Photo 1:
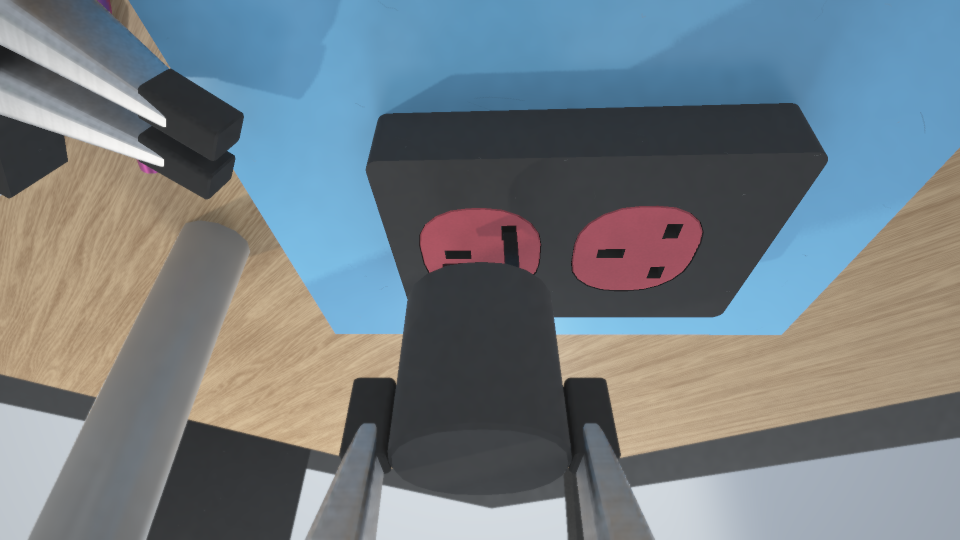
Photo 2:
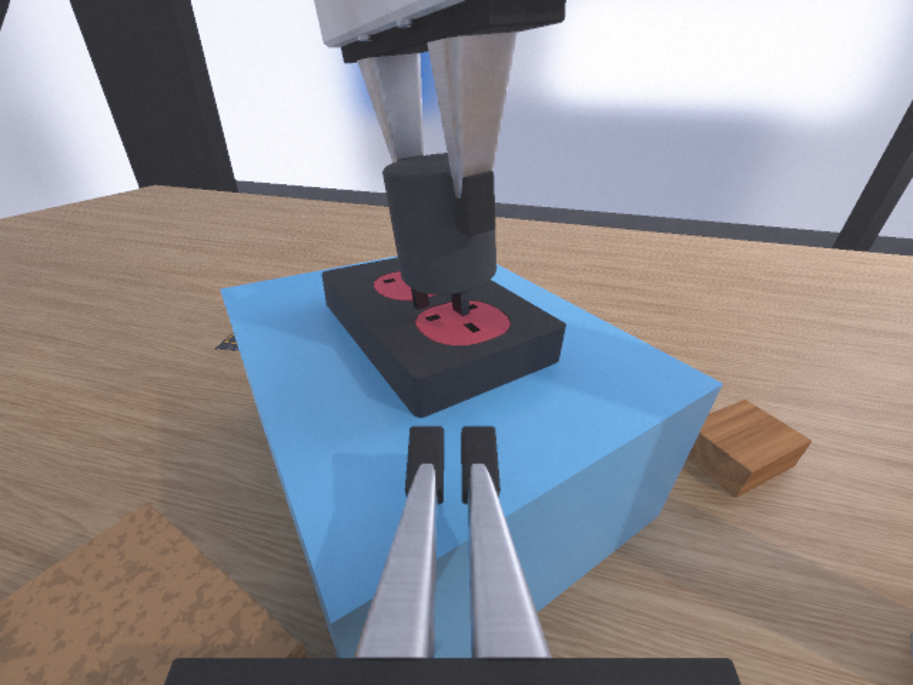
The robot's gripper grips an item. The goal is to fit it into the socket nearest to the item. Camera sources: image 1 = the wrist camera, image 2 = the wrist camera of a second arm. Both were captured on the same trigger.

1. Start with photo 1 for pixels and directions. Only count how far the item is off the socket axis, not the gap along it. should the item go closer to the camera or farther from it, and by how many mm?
farther from the camera, 6.1 mm
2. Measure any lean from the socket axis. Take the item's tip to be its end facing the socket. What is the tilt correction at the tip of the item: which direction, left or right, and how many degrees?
Right, 2°
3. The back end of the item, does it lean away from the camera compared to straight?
No
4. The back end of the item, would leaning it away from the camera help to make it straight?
Yes
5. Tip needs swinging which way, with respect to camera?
Toward the camera.
